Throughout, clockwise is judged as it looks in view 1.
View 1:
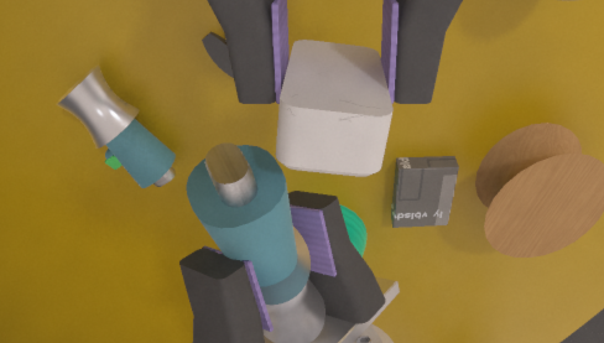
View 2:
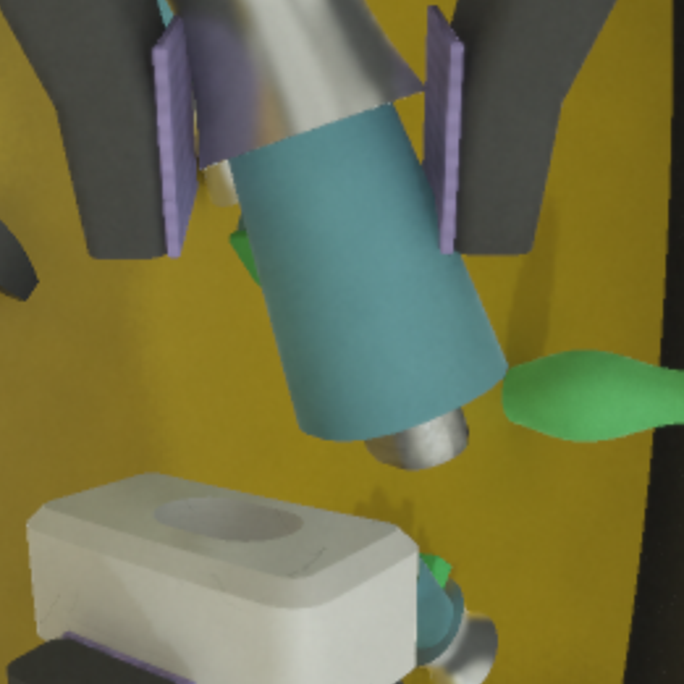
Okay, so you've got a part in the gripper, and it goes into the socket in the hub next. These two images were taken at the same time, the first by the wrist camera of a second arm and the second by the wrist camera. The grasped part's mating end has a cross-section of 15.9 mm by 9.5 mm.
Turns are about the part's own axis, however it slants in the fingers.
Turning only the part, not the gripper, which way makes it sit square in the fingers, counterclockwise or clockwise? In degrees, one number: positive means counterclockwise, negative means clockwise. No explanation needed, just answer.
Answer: 26
